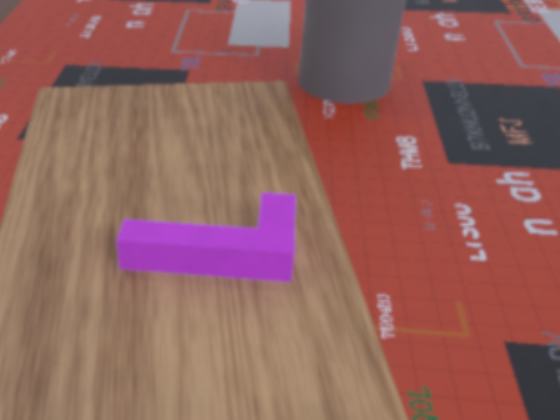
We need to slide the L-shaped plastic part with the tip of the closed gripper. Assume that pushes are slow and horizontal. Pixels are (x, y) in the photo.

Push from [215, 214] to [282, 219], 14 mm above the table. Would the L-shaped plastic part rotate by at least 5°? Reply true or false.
true

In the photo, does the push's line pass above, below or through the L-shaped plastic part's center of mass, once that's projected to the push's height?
Above it

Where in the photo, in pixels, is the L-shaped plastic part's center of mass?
[226, 243]
